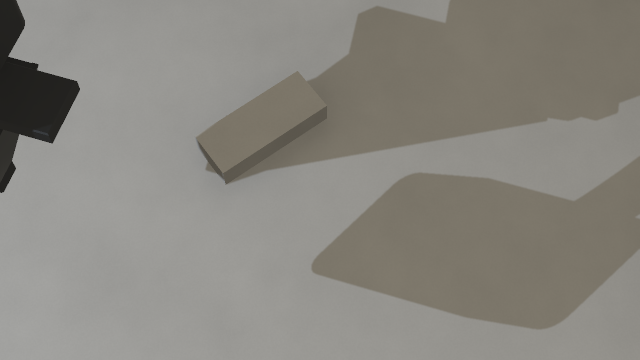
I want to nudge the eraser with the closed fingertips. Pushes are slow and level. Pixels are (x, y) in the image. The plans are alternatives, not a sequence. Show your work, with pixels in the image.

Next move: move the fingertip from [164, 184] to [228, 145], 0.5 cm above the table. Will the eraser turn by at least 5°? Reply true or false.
Center of mass: [262, 127]
Looking along the push, its line passes 0.1 cm left of the center of mass.
That leaves almost no lever to turn it.
Answer: false

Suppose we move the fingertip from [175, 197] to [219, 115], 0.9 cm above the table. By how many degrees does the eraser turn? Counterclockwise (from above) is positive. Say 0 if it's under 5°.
Center of mass: [262, 127]
Looking along the push, its line passes 2.1 cm left of the center of mass.
Pushing on the left turns it clockwise.
Answer: -26

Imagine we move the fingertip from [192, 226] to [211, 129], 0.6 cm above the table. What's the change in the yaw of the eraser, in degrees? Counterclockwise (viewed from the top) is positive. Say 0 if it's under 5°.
Center of mass: [262, 127]
Looking along the push, its line passes 2.4 cm left of the center of mass.
Pushing on the left turns it clockwise.
Answer: -24

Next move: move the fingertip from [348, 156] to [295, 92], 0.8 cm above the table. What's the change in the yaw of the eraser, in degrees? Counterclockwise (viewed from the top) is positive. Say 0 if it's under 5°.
Center of mass: [262, 127]
Looking along the push, its line passes 2.3 cm right of the center of mass.
Pushing on the right turns it counterclockwise.
Answer: 38

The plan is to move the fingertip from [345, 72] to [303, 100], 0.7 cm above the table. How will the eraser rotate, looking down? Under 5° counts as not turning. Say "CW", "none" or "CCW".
Center of mass: [262, 127]
The line of the push goes through the center of mass.
That leaves almost no lever to turn it.
Answer: none

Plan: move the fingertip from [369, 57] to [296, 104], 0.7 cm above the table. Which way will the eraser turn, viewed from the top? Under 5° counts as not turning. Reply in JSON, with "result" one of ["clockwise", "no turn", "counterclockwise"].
Center of mass: [262, 127]
The line of the push goes through the center of mass.
That leaves almost no lever to turn it.
Answer: {"result": "no turn"}
